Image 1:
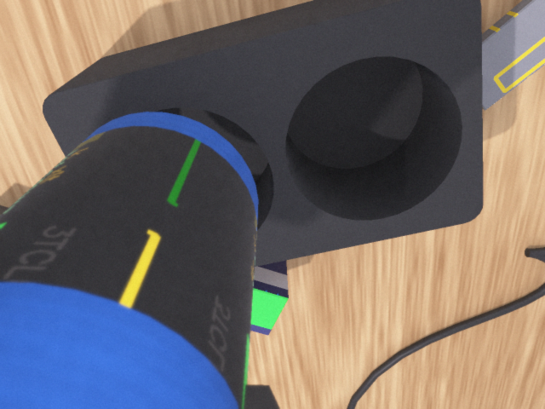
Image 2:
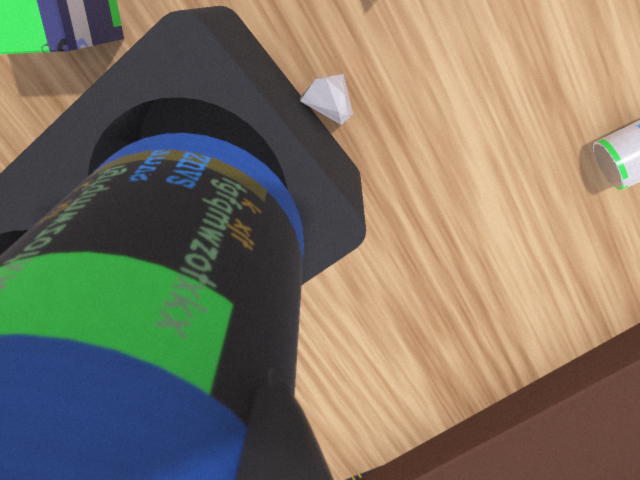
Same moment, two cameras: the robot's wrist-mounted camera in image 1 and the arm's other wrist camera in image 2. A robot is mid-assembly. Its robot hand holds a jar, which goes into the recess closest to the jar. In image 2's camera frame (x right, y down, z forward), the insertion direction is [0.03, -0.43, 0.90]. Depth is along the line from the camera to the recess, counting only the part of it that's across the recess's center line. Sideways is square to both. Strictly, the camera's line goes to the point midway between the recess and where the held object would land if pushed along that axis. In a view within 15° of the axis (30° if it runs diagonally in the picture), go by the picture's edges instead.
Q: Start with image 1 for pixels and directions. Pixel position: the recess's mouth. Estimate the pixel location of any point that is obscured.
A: [190, 188]
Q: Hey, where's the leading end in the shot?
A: [165, 201]
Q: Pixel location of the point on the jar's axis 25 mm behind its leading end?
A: [146, 241]
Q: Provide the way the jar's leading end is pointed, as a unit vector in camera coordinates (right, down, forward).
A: [0.00, -0.46, 0.89]
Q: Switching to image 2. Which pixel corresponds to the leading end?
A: [194, 237]
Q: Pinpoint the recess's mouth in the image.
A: [188, 199]
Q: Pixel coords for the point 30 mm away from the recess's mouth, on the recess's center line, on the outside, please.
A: [158, 240]
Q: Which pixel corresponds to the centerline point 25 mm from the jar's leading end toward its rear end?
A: [172, 285]
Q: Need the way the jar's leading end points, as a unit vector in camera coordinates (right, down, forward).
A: [0.00, -0.46, 0.89]
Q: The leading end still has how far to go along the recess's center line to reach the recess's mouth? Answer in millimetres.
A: 20 mm
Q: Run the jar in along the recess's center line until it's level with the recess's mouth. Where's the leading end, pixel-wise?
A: [210, 210]
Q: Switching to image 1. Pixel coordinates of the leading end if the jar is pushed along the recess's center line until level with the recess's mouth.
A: [176, 174]
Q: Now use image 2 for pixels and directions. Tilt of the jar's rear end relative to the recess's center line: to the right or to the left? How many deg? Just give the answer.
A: Right, 2°
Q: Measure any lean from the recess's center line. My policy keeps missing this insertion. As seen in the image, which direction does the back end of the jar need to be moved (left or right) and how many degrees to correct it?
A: Left, 2 degrees
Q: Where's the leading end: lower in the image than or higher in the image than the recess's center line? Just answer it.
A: Lower
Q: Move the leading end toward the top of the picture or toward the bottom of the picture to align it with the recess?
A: Up
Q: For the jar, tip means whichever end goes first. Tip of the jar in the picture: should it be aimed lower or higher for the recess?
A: lower
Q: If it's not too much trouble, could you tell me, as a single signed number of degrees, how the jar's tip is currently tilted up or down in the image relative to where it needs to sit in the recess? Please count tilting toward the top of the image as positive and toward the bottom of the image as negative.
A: +2°
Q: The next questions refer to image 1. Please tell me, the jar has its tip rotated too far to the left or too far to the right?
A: Too far to the right.
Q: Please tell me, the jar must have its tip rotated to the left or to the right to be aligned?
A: To the left.
